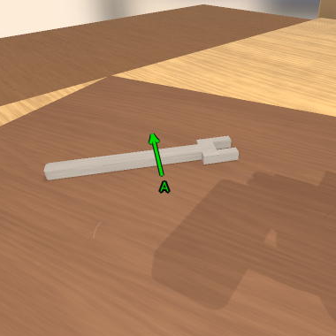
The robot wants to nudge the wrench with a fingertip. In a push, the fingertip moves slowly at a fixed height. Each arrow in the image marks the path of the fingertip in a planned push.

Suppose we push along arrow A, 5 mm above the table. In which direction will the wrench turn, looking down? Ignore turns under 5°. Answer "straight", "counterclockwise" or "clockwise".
counterclockwise
